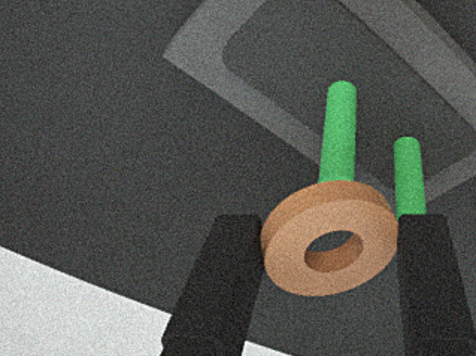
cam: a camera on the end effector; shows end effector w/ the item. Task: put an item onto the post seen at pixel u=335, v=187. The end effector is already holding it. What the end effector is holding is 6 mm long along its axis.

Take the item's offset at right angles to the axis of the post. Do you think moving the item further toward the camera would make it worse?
Yes

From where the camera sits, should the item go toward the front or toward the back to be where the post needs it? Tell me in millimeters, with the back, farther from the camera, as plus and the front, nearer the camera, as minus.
+22.7 mm

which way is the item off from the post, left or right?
left

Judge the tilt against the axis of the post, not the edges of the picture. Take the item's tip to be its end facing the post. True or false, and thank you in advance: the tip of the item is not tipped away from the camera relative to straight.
False

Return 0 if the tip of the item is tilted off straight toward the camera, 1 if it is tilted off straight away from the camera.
1

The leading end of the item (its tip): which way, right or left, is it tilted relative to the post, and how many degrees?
Left, 17.0°

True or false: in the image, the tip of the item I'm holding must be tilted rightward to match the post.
True

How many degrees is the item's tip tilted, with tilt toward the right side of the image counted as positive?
-17.0°
